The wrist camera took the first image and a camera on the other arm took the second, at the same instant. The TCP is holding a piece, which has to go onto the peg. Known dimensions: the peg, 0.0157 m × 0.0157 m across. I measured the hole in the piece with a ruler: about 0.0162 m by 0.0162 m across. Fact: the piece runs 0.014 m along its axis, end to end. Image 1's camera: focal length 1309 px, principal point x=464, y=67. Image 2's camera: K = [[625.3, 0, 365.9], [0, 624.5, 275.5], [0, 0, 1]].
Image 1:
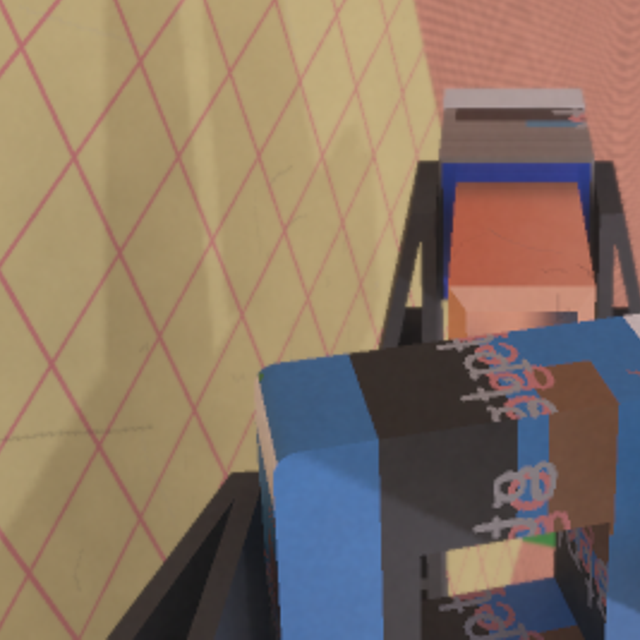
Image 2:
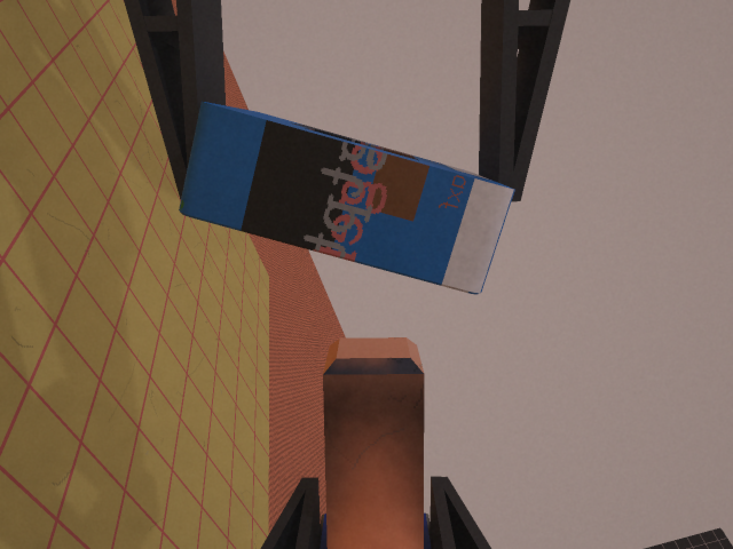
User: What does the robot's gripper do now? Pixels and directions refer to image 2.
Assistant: Swing the piece's tail end 16° left and 3° away from the camera, pivoting on its leading end. Move the piece 5.1 mm right and 5.5 mm away from the camera. Then push it straight on.
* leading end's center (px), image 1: x=472, y=519
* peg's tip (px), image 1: x=521, y=361
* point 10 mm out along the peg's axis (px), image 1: x=523, y=410
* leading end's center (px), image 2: x=339, y=231
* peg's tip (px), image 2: x=373, y=347
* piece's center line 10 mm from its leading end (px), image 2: x=356, y=167
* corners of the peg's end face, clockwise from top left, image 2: x=339, y=338, x=406, y=337, x=410, y=357, x=336, y=358
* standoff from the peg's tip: 20.0 mm
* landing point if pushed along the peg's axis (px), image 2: x=341, y=358
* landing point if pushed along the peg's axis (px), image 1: x=475, y=409
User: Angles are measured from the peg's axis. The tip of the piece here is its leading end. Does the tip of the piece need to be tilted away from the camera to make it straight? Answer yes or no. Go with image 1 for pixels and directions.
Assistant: yes
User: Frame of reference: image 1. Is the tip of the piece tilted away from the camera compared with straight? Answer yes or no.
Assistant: no
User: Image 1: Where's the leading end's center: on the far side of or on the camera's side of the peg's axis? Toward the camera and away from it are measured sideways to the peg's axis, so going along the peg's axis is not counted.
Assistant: far side
